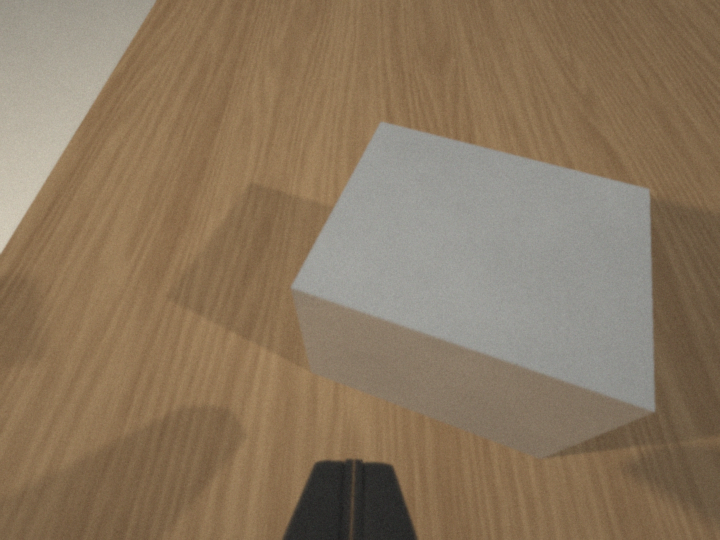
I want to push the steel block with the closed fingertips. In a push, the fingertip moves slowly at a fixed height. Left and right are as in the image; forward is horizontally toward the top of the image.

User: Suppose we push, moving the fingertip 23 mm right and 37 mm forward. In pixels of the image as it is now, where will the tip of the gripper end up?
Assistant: [445, 315]

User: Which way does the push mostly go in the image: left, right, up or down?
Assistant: up

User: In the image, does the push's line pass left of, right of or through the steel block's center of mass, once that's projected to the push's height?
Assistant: Through it

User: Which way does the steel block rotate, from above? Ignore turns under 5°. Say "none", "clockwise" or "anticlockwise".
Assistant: none
